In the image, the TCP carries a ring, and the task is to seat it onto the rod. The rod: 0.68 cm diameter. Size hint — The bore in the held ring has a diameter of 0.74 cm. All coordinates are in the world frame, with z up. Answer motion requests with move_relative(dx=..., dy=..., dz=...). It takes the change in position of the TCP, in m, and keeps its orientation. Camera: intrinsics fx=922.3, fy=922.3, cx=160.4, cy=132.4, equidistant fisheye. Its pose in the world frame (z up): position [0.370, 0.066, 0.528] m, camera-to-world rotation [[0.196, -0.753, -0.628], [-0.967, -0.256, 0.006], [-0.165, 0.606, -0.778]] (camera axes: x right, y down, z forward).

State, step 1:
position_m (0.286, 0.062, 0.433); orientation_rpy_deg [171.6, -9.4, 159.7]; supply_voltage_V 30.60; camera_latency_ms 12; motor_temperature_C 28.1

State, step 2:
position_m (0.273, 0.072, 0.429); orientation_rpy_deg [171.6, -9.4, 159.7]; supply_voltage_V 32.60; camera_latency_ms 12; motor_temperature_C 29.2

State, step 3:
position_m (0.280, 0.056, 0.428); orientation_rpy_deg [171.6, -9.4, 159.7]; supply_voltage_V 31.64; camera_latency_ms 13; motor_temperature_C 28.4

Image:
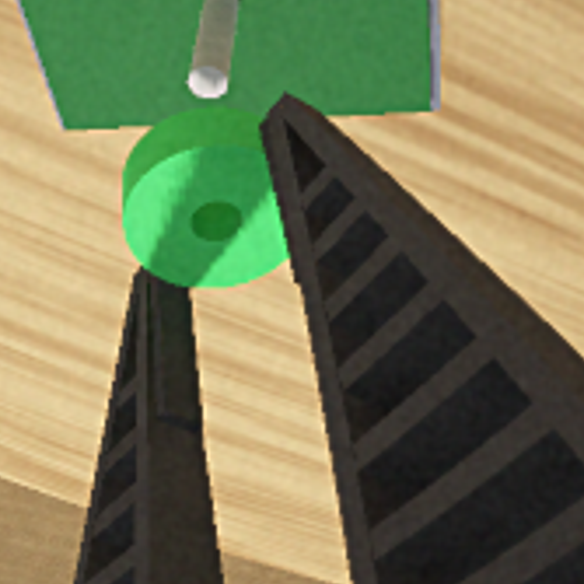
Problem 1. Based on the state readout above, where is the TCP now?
(0.280, 0.056, 0.428)

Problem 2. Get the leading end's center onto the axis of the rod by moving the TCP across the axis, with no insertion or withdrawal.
move_relative(dx=-0.003, dy=0.003, dz=0.000)

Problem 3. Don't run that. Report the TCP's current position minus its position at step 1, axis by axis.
(-0.006, -0.006, -0.005)
